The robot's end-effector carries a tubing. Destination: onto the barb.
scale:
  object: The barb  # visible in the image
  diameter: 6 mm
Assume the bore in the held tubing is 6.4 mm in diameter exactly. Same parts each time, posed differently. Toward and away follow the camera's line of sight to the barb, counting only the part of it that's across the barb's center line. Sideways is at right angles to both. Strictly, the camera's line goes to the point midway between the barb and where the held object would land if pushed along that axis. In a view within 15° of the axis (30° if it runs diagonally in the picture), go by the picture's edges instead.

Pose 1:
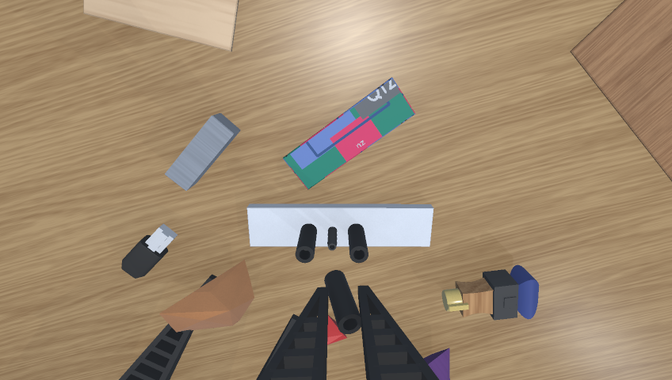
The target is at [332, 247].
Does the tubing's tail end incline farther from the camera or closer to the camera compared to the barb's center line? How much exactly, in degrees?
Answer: Farther, 5 deg
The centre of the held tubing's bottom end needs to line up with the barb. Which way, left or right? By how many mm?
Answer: Left, 1.5 mm
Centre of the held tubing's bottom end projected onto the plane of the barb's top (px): [334, 249]

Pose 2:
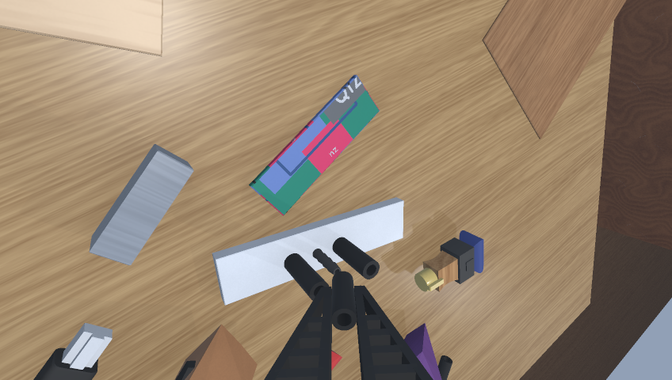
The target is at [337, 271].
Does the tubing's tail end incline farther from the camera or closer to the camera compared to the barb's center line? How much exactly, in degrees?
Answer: Closer, 23 deg
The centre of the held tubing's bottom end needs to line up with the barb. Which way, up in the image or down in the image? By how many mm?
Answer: Up, 1.2 mm
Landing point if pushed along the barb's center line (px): [335, 273]

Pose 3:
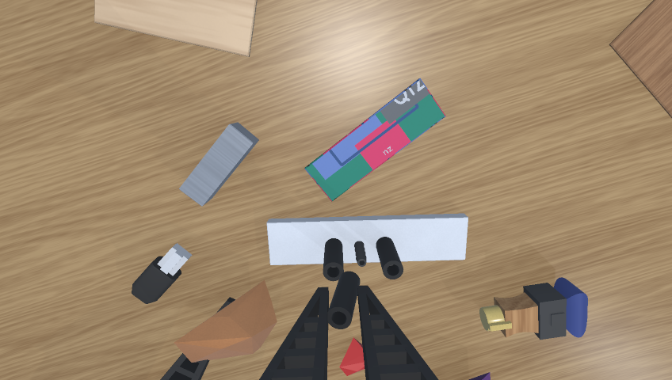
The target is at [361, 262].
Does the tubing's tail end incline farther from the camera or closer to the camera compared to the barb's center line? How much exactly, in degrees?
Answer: Closer, 1 deg
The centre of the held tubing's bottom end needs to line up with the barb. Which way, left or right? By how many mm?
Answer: Right, 7.3 mm
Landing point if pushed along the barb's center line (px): [348, 268]

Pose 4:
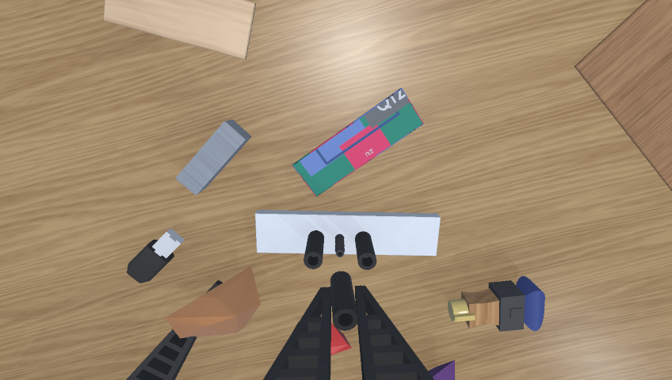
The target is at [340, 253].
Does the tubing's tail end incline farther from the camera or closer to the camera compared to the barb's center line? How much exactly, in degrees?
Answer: 0 deg
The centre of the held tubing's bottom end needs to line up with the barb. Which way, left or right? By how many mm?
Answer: 0.0 mm
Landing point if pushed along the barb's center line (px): [340, 253]

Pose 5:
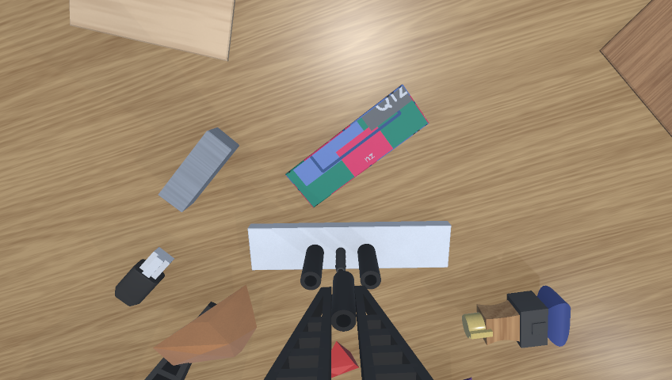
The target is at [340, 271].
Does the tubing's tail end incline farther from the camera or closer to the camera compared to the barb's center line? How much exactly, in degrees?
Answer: 0 deg
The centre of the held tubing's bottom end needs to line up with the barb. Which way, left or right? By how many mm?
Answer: Left, 1.5 mm
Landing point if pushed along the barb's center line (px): [343, 269]

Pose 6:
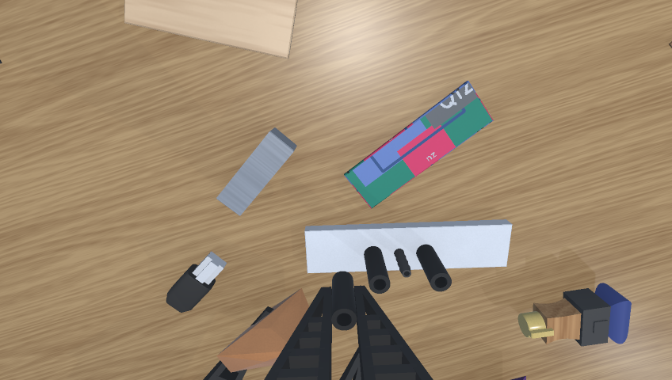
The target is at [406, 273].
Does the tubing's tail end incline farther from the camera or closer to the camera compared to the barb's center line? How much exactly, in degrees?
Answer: Closer, 2 deg
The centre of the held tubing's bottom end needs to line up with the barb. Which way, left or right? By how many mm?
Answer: Right, 32.7 mm
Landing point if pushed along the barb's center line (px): [342, 274]
